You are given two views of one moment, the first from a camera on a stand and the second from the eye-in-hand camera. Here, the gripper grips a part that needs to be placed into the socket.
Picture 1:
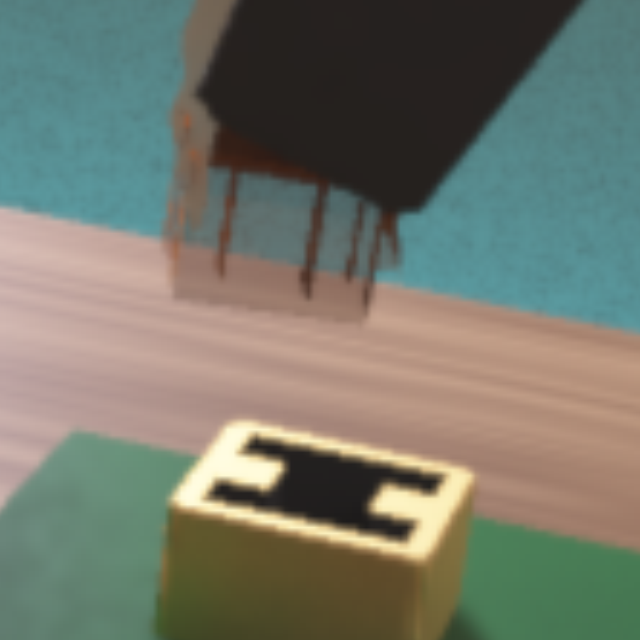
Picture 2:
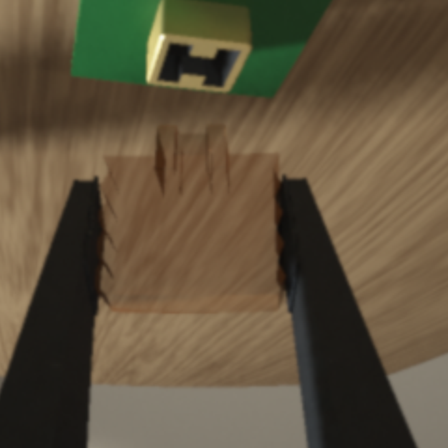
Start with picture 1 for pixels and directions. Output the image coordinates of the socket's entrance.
(326, 486)

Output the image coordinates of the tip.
(261, 284)

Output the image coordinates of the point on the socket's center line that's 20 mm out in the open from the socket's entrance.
(361, 238)

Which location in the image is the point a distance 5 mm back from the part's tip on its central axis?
(272, 221)

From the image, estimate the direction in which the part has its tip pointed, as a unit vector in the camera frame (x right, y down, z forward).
[-0.15, 0.96, 0.22]

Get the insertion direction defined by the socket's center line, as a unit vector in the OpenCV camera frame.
[-0.11, 0.96, 0.26]

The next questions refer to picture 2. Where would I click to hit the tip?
(194, 140)

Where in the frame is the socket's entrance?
(197, 66)

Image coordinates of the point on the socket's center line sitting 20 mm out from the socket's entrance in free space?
(199, 146)

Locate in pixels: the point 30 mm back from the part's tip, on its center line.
(191, 269)

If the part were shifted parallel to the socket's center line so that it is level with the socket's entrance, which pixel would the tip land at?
(193, 82)

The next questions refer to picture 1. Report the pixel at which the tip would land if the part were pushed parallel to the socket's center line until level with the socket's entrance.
(236, 470)

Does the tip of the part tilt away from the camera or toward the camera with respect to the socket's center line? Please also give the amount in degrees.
Toward, 2°

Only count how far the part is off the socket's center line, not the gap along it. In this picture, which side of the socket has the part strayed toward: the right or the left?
It has strayed toward the left.

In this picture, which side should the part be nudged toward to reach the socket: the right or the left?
It should be nudged toward the right.

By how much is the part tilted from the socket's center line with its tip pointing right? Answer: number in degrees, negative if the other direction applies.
-2

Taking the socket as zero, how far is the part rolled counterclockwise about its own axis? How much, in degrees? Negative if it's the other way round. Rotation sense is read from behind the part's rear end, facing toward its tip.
18

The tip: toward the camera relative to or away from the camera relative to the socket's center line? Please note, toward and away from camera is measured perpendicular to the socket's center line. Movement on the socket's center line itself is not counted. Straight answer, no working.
Away

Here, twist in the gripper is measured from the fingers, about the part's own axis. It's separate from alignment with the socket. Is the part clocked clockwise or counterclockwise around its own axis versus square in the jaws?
Counterclockwise

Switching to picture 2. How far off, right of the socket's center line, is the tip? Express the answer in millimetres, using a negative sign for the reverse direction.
-1.0
